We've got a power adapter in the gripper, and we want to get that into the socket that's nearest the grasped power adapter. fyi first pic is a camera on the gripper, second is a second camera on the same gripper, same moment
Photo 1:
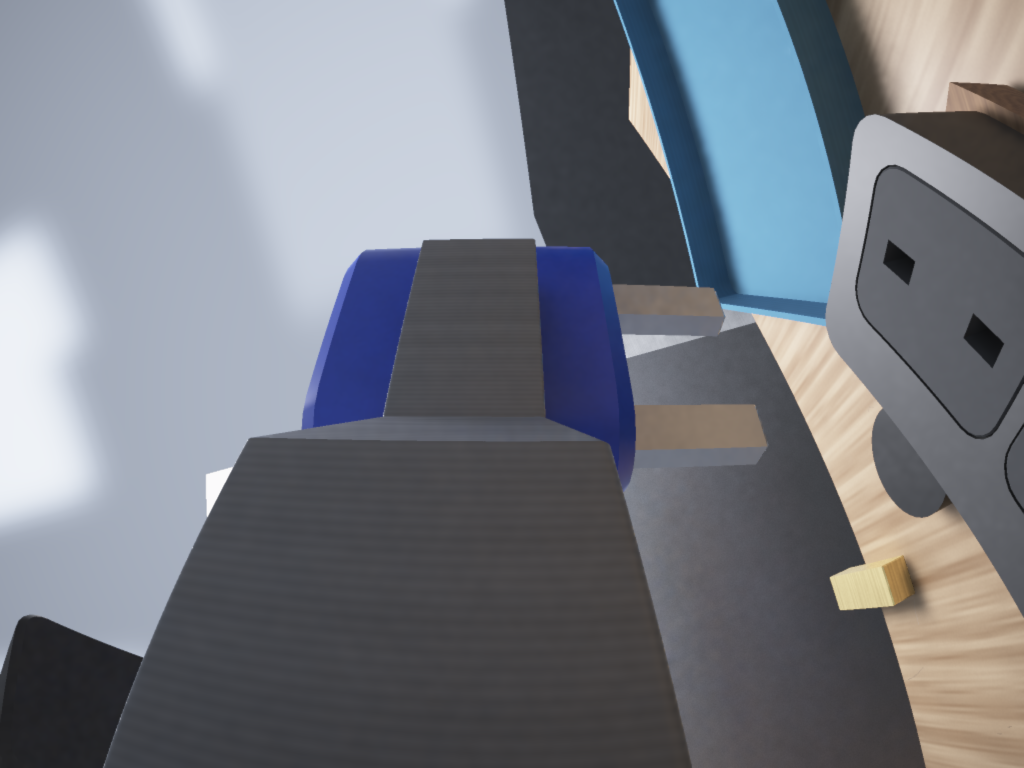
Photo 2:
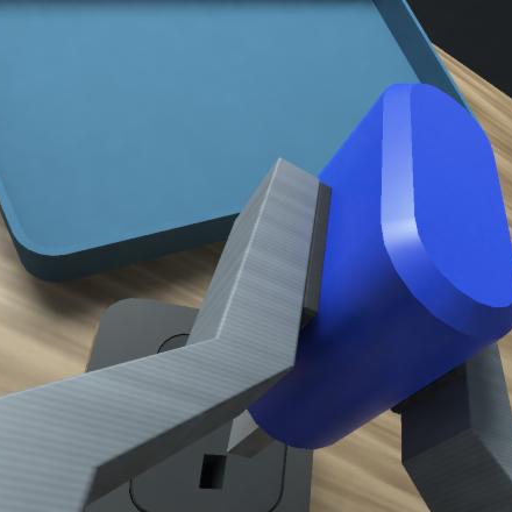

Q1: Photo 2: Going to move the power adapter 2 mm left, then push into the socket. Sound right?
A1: Not yet. That move goes the wrong way. Swing the power adapter's back end 11 deg left and 11 deg toward the bottom of the picture, pivoting on its tip. Twist it 7 deg counterclockwise, as seen from its back end. Shift the power adapter 2 mm right. Then guide it straight in.
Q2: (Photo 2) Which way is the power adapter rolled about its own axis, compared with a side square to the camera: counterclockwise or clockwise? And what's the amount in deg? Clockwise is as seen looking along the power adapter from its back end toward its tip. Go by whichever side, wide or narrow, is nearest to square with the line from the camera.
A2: counterclockwise, 31 deg
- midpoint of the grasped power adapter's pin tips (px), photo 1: [737, 367]
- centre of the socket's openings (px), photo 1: [939, 298]
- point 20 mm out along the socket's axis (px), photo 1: [854, 325]
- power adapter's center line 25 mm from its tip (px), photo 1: [556, 366]
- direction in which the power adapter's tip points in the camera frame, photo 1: [1.00, 0.00, 0.00]
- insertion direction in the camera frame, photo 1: [0.96, -0.27, 0.01]
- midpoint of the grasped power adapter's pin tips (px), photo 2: [252, 377]
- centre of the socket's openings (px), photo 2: [220, 422]
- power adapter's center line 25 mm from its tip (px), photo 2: [326, 307]
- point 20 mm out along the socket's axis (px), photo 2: [237, 404]
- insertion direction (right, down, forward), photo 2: [-0.44, 0.39, 0.81]
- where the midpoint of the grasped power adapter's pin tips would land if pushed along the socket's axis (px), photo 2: [213, 421]
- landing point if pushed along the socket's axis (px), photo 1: [936, 305]
